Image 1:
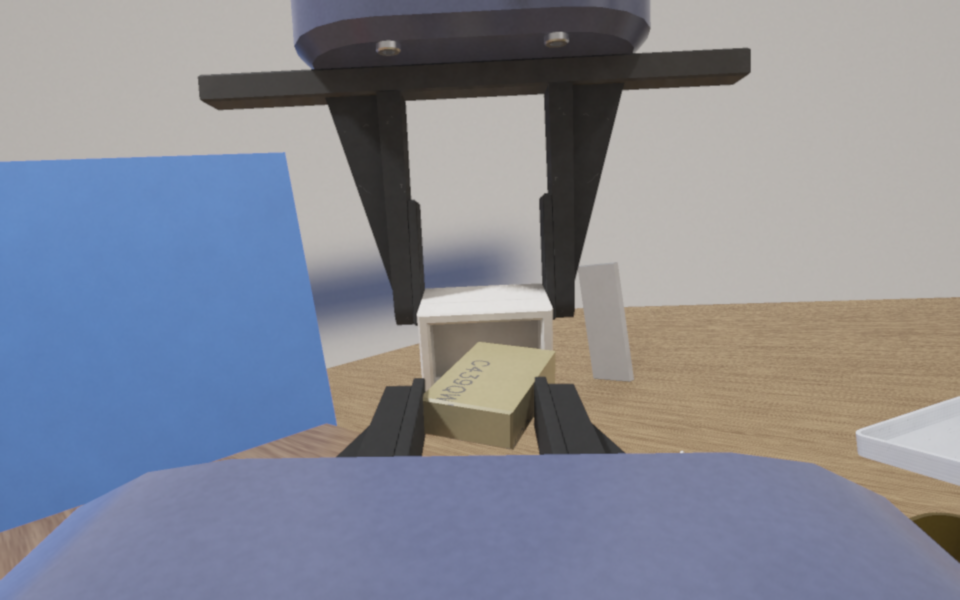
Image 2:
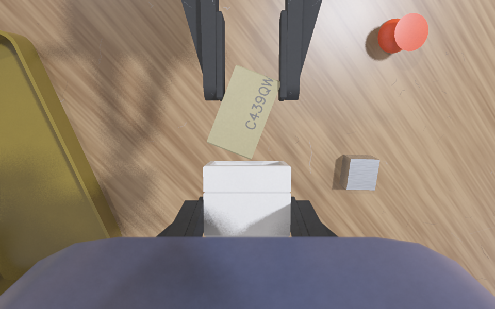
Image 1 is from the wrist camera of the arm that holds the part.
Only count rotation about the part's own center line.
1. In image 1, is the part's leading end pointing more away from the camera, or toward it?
away
